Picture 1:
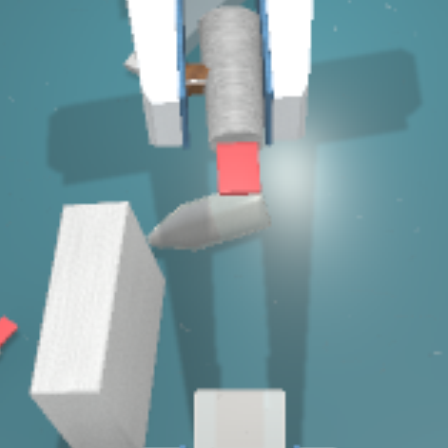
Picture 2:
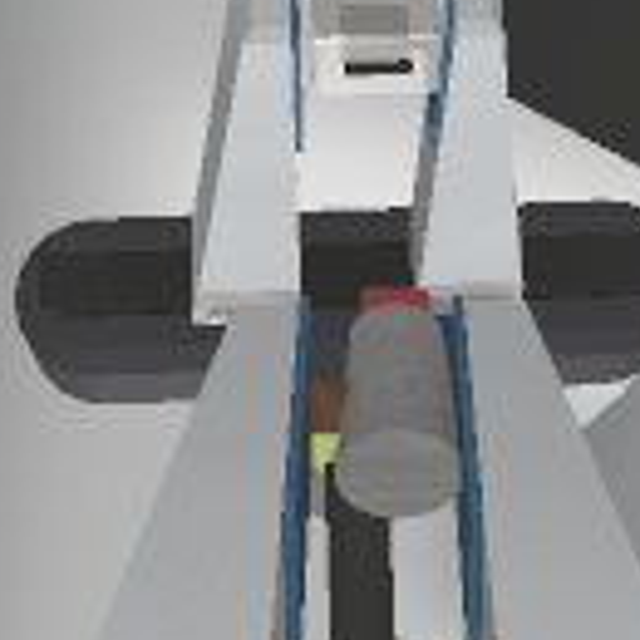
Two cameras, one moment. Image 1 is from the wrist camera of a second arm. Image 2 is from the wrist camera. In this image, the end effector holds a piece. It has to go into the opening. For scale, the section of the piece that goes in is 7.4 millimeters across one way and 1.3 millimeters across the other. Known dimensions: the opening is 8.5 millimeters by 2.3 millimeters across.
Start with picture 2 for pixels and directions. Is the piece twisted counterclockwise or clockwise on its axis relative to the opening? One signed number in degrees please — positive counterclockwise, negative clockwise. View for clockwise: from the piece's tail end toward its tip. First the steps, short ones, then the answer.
Across its tip, its midline runs from [361, 293] to [429, 293]
Matched to the opening, that would run from [361, 293] to [429, 293]
So it's rolled about 0°
=> 0
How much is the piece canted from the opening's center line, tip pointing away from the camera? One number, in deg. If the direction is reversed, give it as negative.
23
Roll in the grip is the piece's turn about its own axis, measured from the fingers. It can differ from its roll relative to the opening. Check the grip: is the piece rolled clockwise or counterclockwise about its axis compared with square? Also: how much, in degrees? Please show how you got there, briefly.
Across its tip, its midline runs from [361, 293] to [429, 293]
Square in the fingers, that would run from [361, 293] to [429, 293]
So it's rolled about 0°
=> 0°
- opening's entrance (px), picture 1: [239, 390]
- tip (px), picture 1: [239, 193]
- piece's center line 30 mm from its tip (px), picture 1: [231, 58]
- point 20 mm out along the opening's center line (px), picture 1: [239, 278]
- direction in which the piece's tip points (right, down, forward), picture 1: [0.05, 0.92, -0.38]
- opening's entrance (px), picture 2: [378, 67]
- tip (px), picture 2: [395, 293]
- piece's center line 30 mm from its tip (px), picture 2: [398, 430]
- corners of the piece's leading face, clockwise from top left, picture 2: [361, 288], [429, 288], [429, 298], [361, 298]
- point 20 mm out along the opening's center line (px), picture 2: [387, 185]
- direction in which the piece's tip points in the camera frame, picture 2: [-0.01, -0.39, 0.92]
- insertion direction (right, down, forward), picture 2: [-0.06, -0.72, 0.69]
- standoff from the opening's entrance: 35.0 mm
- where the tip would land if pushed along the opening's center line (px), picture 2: [378, 77]
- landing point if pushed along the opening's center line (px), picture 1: [239, 390]
